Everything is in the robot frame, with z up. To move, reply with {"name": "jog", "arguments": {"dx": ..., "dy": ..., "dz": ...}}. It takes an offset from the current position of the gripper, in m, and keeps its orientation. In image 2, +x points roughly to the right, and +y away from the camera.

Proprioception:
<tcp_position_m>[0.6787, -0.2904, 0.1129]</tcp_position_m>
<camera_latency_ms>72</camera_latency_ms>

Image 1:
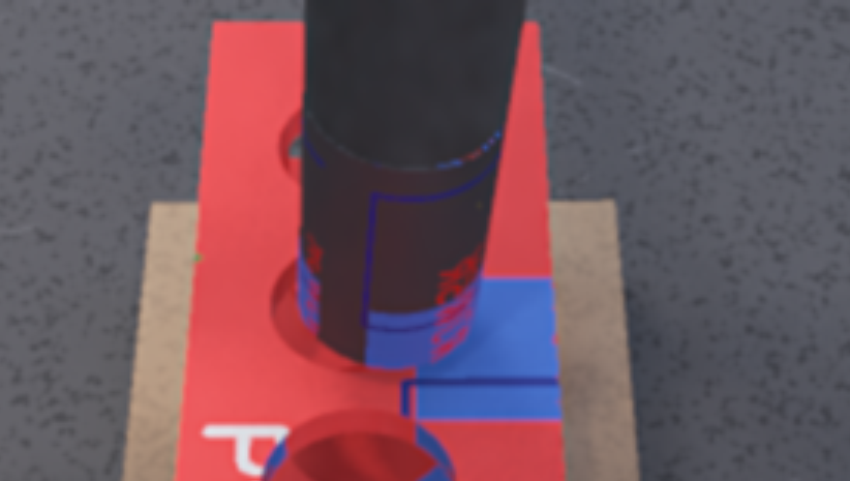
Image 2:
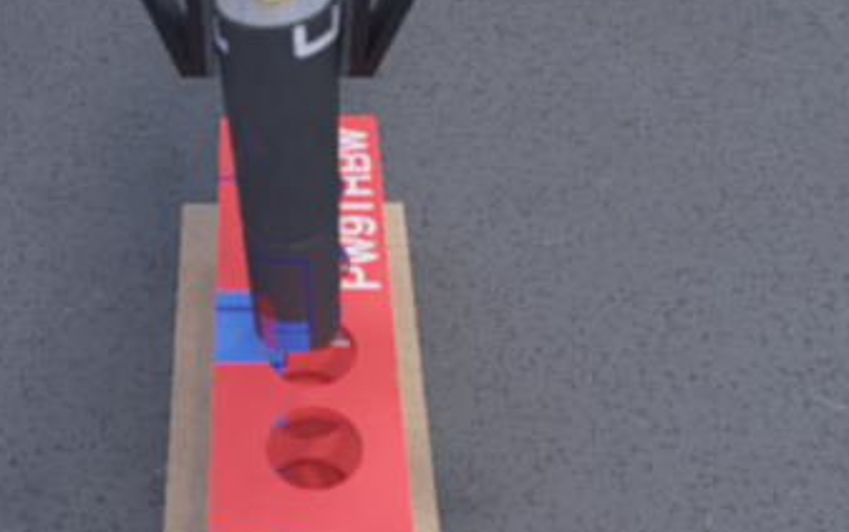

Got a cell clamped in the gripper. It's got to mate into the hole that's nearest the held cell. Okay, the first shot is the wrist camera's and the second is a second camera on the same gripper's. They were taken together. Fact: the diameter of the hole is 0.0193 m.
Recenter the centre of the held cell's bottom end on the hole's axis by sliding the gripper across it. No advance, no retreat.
{"name": "jog", "arguments": {"dx": 0.0028, "dy": -0.0037, "dz": 0.0000}}

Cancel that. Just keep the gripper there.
{"name": "jog", "arguments": {"dx": 0.0000, "dy": 0.0000, "dz": 0.0000}}

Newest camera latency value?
72 ms
